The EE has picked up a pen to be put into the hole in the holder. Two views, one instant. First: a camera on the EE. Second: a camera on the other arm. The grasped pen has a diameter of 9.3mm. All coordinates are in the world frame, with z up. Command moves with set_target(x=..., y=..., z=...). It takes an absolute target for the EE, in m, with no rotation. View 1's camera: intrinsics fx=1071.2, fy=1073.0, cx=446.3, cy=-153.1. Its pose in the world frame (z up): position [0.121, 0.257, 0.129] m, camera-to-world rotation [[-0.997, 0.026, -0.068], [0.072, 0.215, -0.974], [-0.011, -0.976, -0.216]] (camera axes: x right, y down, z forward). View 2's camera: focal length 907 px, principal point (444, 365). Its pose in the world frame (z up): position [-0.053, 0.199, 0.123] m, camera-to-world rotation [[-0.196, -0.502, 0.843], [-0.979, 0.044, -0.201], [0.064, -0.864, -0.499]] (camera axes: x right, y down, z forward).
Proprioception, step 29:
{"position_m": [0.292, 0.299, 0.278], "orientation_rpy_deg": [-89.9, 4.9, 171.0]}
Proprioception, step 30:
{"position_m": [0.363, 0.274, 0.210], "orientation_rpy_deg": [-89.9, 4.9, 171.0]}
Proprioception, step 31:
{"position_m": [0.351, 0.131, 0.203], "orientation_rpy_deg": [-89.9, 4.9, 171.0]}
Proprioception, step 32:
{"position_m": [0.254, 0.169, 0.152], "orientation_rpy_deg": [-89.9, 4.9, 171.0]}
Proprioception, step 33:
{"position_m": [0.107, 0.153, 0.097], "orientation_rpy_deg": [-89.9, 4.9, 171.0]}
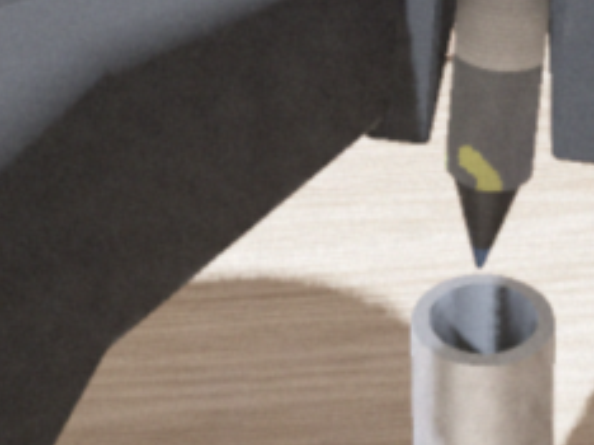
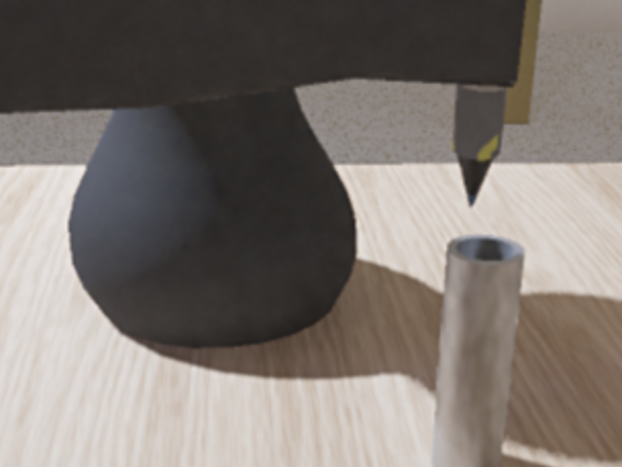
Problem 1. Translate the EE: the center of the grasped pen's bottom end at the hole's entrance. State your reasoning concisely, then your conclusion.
Now at [0.107, 0.153, 0.097]
Move by [-0.001, -0.004, -0.009]
x: 0.107 - 0.001 = 0.106
y: 0.153 - 0.004 = 0.149
z: 0.097 - 0.009 = 0.088
So: set_target(x=0.106, y=0.149, z=0.088)

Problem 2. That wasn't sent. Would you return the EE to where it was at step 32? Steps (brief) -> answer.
Now at [0.107, 0.153, 0.097]
Move by [0.147, 0.016, 0.055]
x: 0.107 + 0.147 = 0.254
y: 0.153 + 0.016 = 0.169
z: 0.097 + 0.055 = 0.152
So: set_target(x=0.254, y=0.169, z=0.152)
